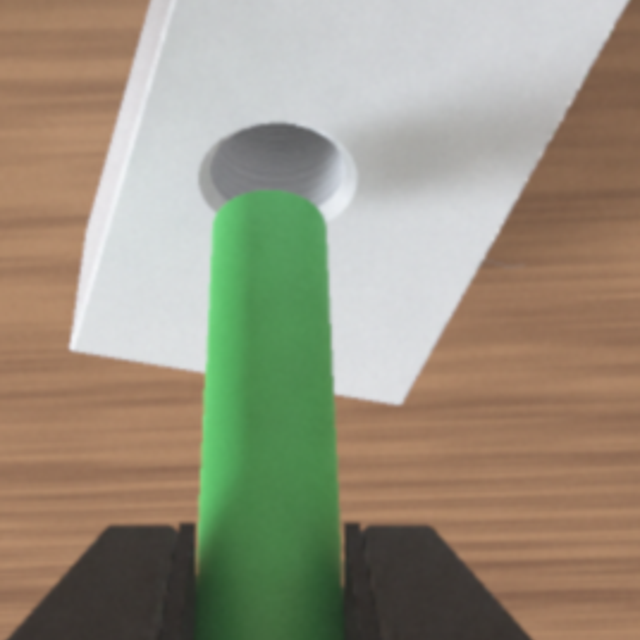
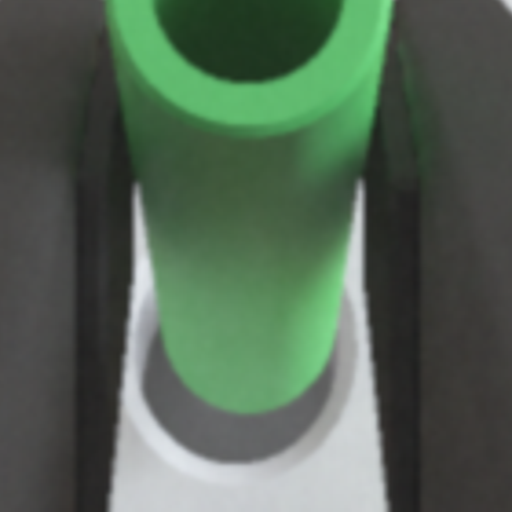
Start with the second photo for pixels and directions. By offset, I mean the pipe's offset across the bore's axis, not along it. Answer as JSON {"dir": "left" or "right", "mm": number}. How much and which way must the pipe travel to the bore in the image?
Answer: {"dir": "left", "mm": 0.8}
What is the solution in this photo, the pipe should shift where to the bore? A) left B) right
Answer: A
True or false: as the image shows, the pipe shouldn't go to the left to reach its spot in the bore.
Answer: False
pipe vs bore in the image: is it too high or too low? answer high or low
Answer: high
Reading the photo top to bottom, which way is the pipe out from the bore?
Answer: Toward the top
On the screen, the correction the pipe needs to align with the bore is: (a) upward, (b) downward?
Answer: (b) downward
